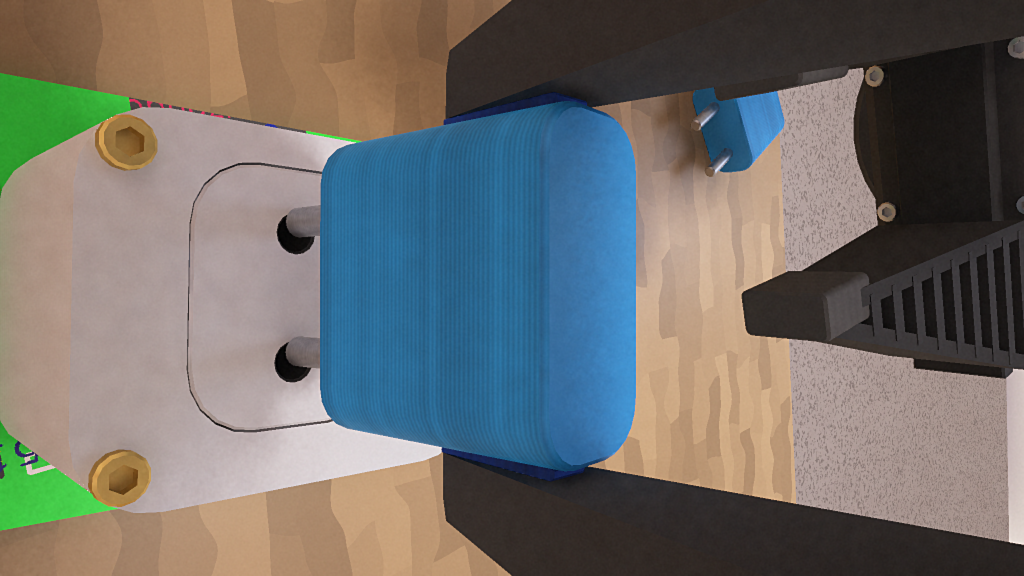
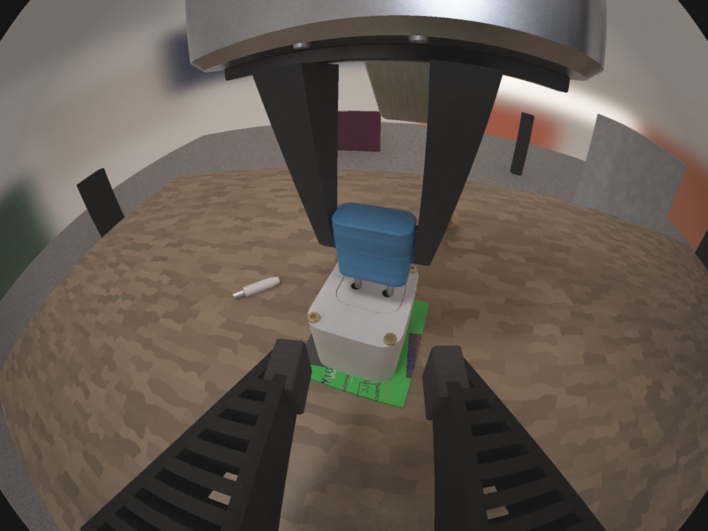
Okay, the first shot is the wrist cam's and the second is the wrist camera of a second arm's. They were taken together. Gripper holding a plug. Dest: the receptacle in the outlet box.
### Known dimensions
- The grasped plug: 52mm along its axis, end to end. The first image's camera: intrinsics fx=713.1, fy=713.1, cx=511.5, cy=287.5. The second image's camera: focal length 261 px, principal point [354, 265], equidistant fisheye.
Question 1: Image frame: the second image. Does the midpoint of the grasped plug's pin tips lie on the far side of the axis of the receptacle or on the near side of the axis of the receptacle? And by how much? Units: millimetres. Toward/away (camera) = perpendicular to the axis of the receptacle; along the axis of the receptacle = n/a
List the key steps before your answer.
The second image: leading end at [374, 289], receptacle at [371, 289]
The first image: leading end at [296, 286], receptacle at [295, 297]
Let g be the gap along the axis, d the offset away from the second image's camera, and s the offset to the right in the second image
s ≈ 1.5 mm
In the second image it looks -0.1 mm out along the axis: 0.68 g + 0.73 d - 0.01 s = -0.1
In the first image it looks 0.2 mm out along the axis: 0.47 g - 0.84 d - 0.26 s = 0.2
Solving: g = 0.4 mm, d = -0.5 mm
So: Near side, 0.5 mm
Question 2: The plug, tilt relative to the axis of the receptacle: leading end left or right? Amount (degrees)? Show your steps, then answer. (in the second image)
Leading end at [374, 289]
50 mm back along its center line: [374, 220]
If it were straight, that would be at [376, 214]
The difference has a component of 2.1 px left
At about 2.24 px/mm, that's 2.1 / 2.24 = 0.9 mm
Its tail end leans asin(0.9 / 50) = 1° that way, so its leading end points right
So: Right, 1°
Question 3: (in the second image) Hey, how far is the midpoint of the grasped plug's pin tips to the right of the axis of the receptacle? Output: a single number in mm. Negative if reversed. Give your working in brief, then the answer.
Leading end at [374, 289], receptacle at [371, 289]
Gap along the axis ≈ 0.4 mm
Pushed straight in, it lands at [374, 290]
Its miss has a component of 2.6 px right
Scale that way ≈ 1.73 px/mm
Offset = 2.6 / 1.73 = 1.5 mm
So: 1.5
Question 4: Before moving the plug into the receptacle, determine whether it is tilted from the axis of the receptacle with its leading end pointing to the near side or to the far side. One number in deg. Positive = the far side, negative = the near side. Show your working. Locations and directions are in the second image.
Leading end at [374, 289]
50 mm back along its center line: [374, 220]
If it were straight, that would be at [376, 214]
The difference has a component of 5.8 px to the near side
At about 1.16 px/mm, that's 5.8 / 1.16 = 5.0 mm
Its tail end leans asin(5.0 / 50) = 6° that way, so its leading end points to the far side
So: 6
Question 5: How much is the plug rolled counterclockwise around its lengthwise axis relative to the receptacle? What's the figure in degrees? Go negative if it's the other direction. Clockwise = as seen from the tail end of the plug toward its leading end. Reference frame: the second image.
1
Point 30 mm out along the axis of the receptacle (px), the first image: [420, 301]
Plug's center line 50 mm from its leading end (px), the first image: [579, 286]
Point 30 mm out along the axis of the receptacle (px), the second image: [372, 248]
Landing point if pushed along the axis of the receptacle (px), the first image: [295, 286]
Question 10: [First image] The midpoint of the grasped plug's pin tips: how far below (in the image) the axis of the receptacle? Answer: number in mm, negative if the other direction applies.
-1.6
